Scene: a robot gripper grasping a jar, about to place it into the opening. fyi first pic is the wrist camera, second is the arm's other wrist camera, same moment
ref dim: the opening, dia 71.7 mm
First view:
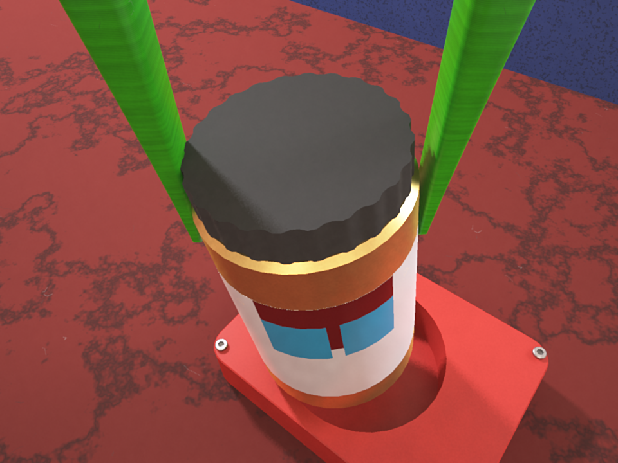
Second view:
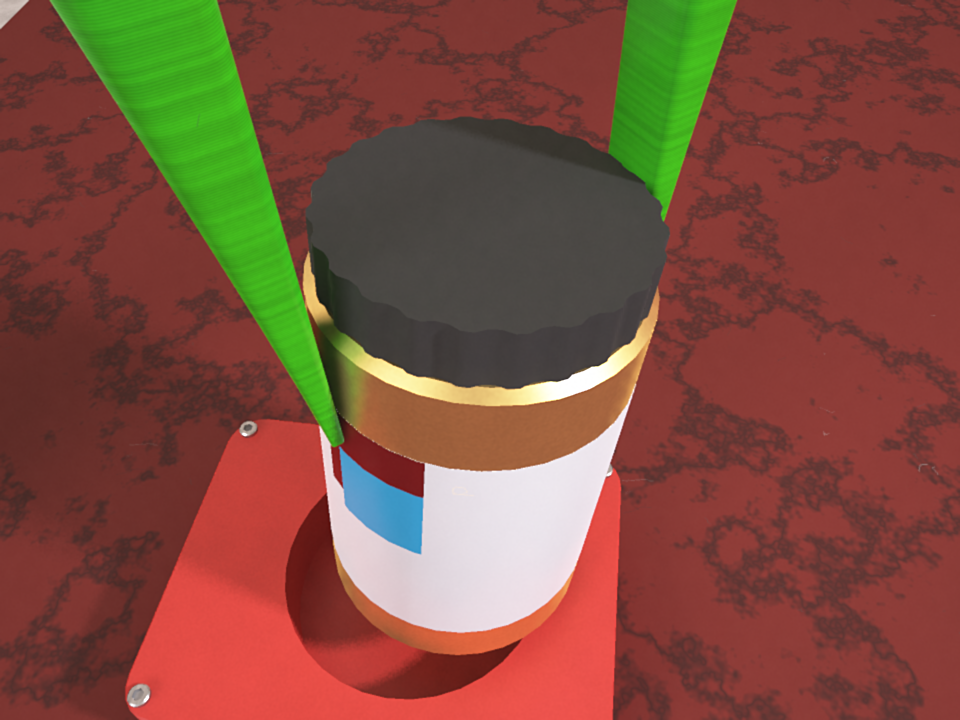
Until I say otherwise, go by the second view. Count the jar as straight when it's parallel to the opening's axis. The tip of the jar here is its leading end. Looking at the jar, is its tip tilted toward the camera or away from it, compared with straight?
toward
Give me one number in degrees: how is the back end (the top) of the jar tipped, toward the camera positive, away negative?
-3°
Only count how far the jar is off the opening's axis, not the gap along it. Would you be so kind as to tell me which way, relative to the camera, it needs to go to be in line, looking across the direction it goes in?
Toward the camera
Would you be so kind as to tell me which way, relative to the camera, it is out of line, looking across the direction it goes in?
Away from the camera
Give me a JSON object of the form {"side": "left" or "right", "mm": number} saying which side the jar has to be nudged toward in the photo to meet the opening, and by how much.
{"side": "left", "mm": 12.1}
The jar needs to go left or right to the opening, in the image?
Left
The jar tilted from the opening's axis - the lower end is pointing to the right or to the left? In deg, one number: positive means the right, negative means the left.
-6
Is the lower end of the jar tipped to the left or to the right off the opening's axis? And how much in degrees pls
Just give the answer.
left, 6 degrees
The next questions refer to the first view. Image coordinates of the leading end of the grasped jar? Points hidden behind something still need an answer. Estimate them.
(336, 334)
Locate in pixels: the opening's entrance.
(363, 348)
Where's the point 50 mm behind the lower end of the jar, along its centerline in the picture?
(321, 268)
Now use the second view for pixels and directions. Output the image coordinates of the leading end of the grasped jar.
(456, 540)
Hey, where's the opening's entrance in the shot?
(415, 563)
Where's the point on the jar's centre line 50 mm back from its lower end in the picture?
(467, 424)
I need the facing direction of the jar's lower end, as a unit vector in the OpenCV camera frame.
[-0.08, 0.69, 0.72]
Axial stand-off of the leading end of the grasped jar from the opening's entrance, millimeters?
7.5 mm
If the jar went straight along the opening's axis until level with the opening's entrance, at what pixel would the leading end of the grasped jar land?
(457, 552)
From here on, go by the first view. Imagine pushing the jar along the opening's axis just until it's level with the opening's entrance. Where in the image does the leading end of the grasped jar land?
(335, 342)
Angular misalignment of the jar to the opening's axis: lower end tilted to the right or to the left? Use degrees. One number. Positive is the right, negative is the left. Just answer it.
7
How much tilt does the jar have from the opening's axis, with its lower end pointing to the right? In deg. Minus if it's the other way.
7
